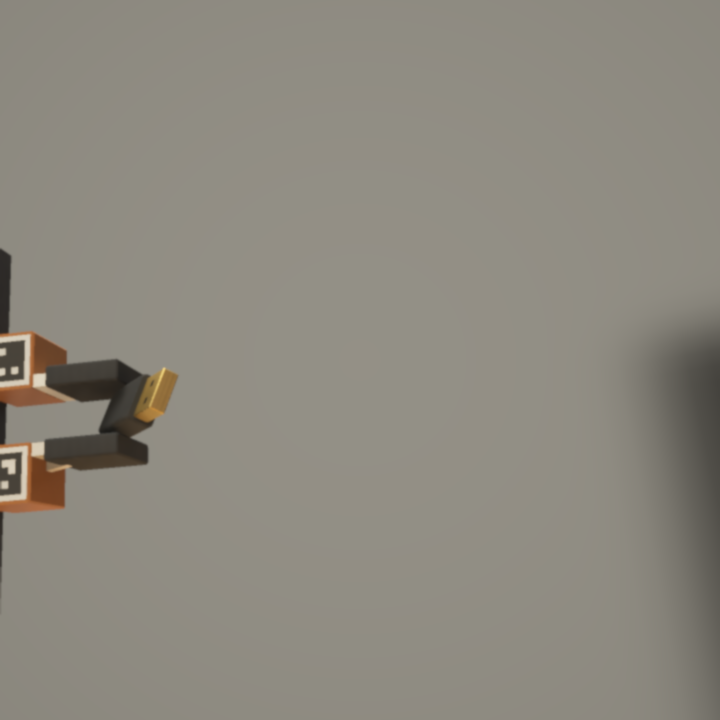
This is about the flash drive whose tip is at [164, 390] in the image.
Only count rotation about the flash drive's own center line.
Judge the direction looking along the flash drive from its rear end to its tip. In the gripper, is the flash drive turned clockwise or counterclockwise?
Counterclockwise
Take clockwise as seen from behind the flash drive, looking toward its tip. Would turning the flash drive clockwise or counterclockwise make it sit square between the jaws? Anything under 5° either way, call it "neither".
Clockwise
